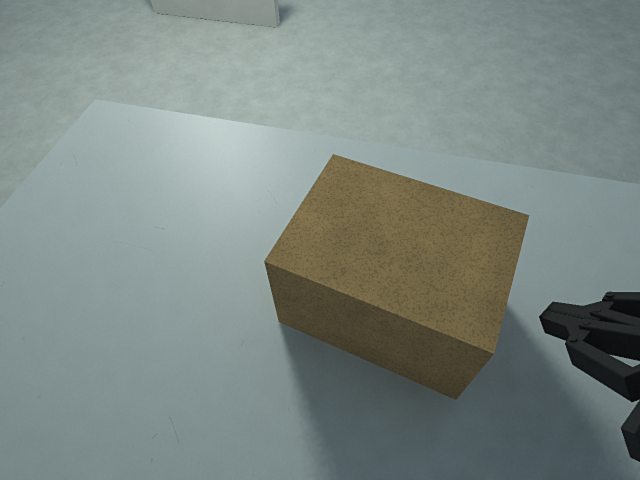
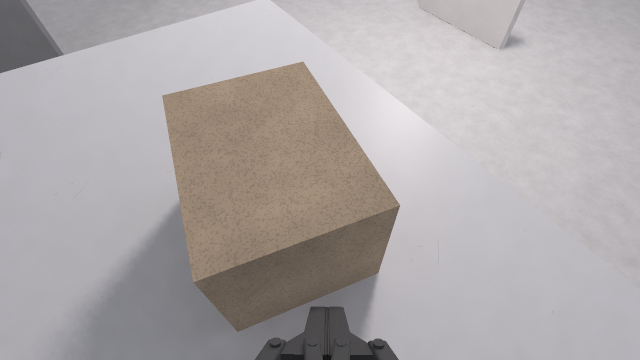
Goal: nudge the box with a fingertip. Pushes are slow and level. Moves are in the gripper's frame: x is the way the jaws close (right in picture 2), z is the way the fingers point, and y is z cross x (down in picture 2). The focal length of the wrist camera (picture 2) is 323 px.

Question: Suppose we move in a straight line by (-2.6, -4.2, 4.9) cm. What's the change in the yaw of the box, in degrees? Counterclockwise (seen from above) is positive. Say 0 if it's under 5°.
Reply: 0
